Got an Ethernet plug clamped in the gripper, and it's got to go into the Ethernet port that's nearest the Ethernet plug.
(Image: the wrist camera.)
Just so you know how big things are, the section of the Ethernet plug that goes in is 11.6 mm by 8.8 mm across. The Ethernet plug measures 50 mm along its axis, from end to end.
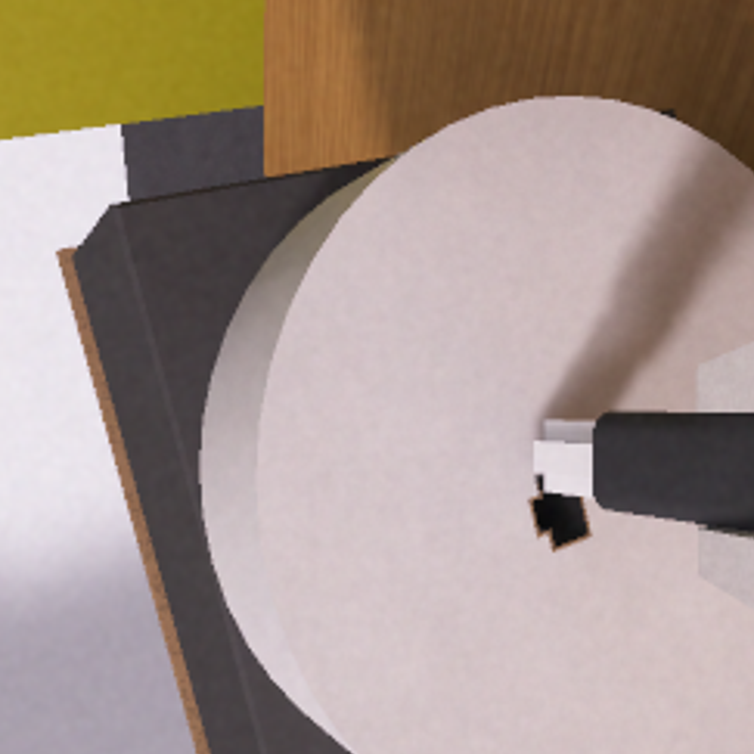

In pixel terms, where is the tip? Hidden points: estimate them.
(559, 455)
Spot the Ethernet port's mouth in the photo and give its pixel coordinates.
(563, 506)
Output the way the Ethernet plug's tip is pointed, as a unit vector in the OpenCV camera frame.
[-0.50, 0.01, 0.86]
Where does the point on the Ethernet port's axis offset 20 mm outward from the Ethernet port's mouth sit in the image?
(640, 518)
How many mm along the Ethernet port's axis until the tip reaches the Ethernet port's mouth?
1.9 mm
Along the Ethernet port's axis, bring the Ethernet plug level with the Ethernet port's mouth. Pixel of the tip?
(552, 455)
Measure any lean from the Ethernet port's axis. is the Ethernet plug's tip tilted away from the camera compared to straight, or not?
no
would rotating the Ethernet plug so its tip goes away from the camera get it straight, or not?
yes
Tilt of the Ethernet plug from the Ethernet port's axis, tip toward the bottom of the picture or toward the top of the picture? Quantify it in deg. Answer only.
0°
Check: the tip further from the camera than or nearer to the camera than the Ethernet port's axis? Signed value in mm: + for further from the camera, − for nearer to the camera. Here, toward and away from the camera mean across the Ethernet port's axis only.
-3.2
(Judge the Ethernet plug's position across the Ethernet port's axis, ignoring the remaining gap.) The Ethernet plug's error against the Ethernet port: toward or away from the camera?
Toward
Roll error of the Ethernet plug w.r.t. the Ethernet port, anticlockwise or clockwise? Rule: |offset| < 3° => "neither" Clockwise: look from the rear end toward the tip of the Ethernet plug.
Clockwise
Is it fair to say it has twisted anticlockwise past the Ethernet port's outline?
No
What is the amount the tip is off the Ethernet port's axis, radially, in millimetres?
9.0 mm
